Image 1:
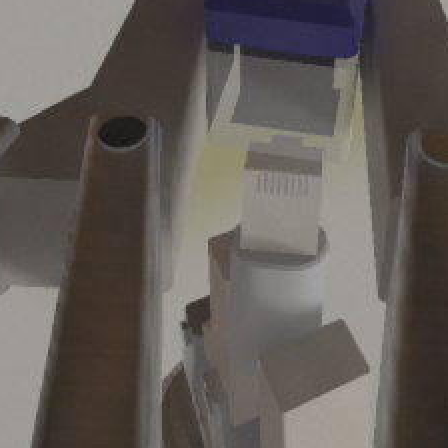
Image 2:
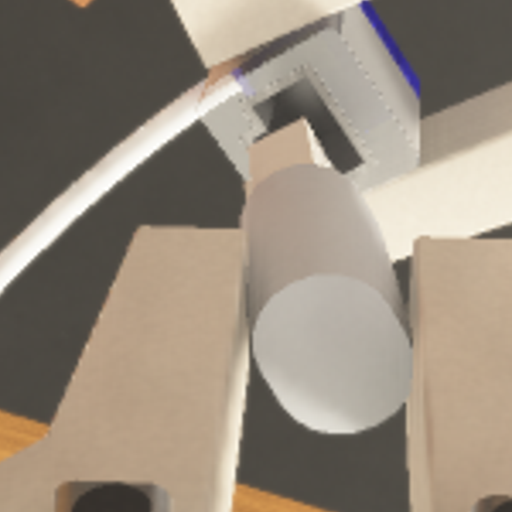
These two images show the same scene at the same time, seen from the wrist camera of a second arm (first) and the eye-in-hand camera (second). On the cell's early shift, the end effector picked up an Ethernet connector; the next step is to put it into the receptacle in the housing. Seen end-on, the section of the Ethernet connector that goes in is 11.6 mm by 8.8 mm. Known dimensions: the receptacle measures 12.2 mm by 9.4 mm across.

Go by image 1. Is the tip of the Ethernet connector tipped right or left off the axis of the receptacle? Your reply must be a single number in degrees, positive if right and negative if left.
+1
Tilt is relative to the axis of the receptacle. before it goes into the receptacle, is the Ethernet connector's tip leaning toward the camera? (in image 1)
no
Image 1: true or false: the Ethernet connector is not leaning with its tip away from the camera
false
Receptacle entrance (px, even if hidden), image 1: (287, 105)
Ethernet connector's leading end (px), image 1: (285, 157)
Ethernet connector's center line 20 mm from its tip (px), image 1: (278, 262)
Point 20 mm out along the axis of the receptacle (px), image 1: (283, 201)
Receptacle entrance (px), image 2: (308, 134)
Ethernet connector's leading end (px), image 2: (302, 176)
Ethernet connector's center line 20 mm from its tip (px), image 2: (317, 258)
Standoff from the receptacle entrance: 10 mm
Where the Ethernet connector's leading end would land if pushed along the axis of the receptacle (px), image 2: (309, 135)
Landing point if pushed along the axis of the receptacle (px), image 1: (287, 105)
